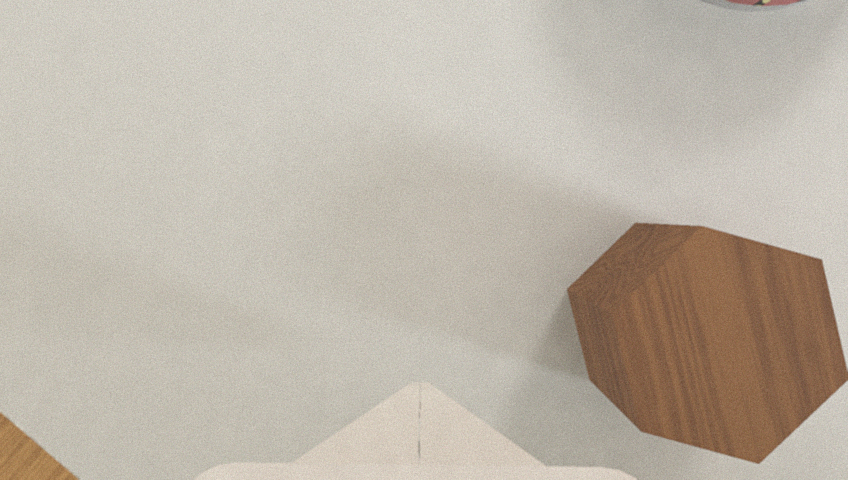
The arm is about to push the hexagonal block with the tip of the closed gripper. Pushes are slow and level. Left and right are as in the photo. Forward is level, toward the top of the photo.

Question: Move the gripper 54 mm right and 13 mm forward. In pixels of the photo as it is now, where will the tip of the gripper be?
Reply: (627, 346)

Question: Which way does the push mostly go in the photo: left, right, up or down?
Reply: right

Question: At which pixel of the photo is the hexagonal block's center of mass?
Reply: (689, 328)

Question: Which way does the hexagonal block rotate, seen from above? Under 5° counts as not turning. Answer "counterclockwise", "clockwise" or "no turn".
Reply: no turn
